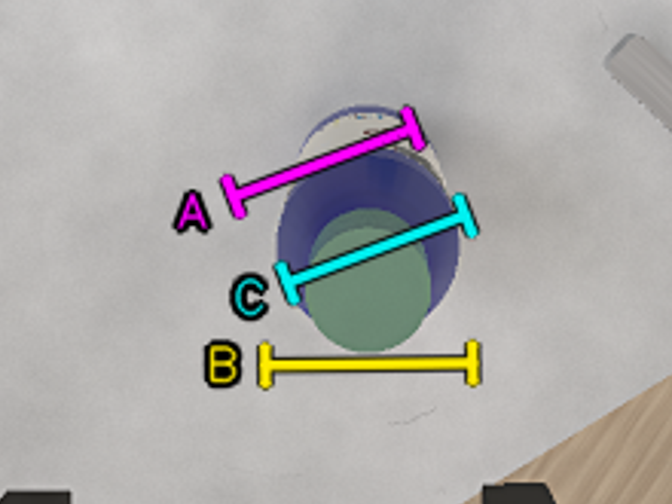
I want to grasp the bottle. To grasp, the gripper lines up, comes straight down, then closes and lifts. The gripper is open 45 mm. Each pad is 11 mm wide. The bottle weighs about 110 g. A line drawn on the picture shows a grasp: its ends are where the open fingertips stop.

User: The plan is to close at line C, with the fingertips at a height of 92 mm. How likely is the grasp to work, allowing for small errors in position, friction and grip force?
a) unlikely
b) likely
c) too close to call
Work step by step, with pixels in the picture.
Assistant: Open fingertips: (287, 283) and (465, 215)
Way in: clear.
The fingers overlap it by 18 mm from their tips.
Width at the pads: 28 mm
Once gripped, the pads press on it head-on.
Weight: about 110 g
Center of mass: (367, 216), 3 mm horizontally from the middle of where it's gripped
The pads can hold that.
Answer: b
